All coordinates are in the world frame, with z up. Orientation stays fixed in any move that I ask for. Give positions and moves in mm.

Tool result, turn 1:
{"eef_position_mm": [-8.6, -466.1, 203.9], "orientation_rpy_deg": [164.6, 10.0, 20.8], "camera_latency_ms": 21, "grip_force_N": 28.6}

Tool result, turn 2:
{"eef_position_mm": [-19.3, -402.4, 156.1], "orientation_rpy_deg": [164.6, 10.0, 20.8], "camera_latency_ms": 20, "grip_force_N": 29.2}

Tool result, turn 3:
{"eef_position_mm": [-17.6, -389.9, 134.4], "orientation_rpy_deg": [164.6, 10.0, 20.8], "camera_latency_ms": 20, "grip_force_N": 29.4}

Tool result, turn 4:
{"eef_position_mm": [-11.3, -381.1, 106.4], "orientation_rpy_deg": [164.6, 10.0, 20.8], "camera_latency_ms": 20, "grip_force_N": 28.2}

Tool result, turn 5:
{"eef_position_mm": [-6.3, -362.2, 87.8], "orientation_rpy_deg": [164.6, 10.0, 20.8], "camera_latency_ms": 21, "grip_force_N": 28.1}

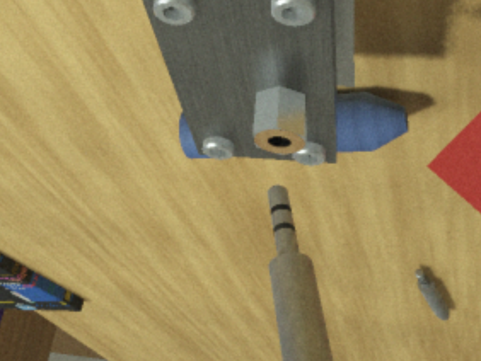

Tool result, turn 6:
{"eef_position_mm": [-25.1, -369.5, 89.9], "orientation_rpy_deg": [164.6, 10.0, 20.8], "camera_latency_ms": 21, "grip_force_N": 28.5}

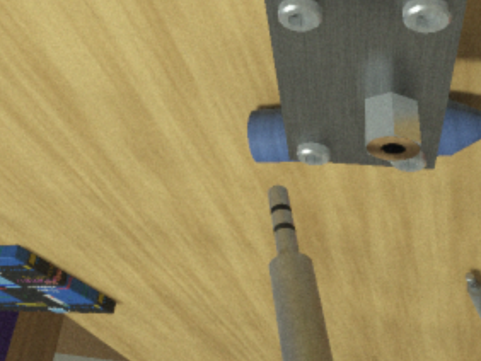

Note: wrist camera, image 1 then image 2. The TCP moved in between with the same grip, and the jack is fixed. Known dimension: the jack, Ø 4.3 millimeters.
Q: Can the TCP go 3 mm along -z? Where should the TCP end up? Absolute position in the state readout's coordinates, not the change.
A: [-25.1, -369.5, 86.9]
